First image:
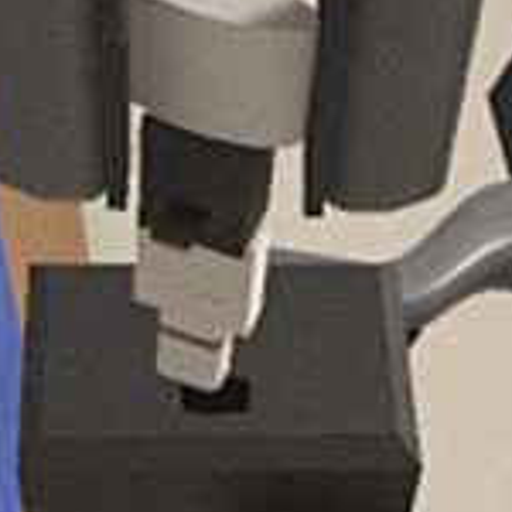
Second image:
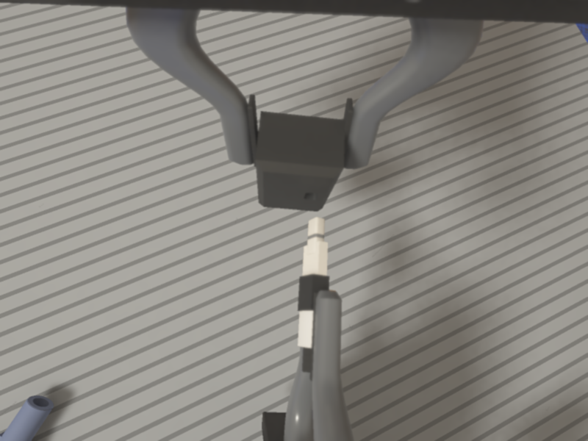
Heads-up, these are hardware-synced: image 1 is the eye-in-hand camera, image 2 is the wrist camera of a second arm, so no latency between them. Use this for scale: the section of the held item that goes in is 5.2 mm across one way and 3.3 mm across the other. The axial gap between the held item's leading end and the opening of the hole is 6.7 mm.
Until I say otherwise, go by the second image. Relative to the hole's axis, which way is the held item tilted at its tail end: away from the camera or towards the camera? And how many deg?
2° towards
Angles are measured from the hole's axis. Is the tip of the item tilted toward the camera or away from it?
away
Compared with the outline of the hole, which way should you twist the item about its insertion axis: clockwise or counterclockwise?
Twist it counterclockwise.
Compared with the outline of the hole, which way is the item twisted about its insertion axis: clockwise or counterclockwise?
It's twisted clockwise.
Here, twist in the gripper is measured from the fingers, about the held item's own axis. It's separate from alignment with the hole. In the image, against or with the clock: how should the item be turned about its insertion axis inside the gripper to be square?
against the clock
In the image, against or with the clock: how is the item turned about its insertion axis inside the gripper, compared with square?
with the clock
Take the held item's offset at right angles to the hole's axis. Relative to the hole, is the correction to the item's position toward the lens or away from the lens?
Toward the lens
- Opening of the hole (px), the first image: [215, 394]
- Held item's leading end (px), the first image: [192, 368]
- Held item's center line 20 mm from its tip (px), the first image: [205, 187]
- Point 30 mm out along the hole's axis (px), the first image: [226, 126]
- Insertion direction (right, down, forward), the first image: [-0.04, 0.57, 0.82]
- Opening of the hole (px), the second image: [310, 196]
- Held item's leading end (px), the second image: [316, 220]
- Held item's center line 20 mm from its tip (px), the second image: [313, 286]
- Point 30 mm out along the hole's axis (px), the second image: [305, 297]
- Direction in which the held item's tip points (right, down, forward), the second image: [0.06, -0.95, 0.31]
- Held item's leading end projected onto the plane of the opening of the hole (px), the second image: [317, 199]
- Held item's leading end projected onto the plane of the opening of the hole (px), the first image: [191, 417]
